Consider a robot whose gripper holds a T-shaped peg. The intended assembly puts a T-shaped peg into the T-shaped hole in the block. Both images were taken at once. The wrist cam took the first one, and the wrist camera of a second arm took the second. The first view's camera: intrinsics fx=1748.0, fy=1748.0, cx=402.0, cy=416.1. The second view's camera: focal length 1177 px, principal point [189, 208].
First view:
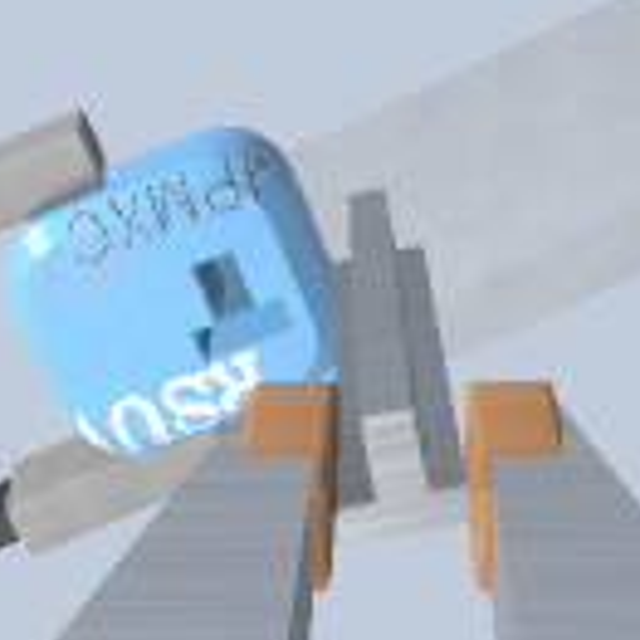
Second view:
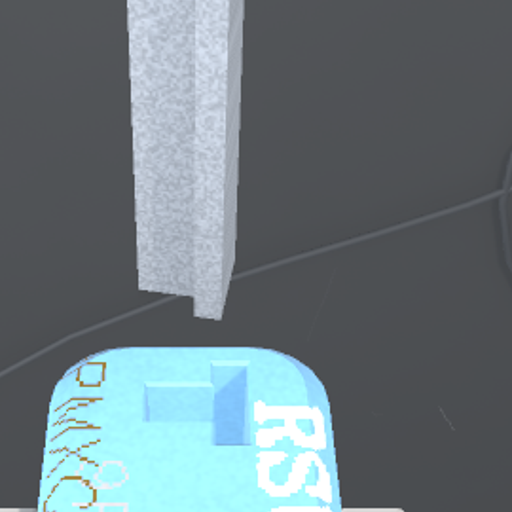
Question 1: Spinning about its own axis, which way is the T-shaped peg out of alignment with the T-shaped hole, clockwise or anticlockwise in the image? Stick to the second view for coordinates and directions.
It's out clockwise.
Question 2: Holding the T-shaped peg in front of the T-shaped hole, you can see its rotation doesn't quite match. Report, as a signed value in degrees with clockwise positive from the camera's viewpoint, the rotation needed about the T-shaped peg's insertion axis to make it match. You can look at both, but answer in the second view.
-10.7 degrees
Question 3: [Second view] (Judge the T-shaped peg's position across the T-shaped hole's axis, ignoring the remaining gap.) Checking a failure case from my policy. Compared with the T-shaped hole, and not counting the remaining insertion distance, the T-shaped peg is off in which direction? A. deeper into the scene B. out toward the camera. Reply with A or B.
A
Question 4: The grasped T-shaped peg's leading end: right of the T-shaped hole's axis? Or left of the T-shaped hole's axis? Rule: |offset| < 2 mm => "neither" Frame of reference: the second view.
neither
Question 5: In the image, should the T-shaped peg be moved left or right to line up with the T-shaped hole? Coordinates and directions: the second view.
Right
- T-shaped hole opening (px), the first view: [232, 303]
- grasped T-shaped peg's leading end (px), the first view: [374, 235]
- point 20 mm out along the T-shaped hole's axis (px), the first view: [221, 370]
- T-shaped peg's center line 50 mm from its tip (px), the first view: [392, 419]
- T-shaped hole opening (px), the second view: [198, 401]
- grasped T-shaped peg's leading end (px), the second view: [185, 283]
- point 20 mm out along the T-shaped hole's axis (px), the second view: [199, 251]
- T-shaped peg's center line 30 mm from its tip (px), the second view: [184, 48]
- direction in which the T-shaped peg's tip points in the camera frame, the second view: [0.00, 0.76, 0.65]
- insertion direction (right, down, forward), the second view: [0.00, 0.76, 0.65]
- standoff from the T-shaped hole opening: 0 mm
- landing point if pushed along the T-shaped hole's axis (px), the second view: [185, 284]
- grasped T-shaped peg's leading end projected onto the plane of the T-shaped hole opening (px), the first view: [374, 235]
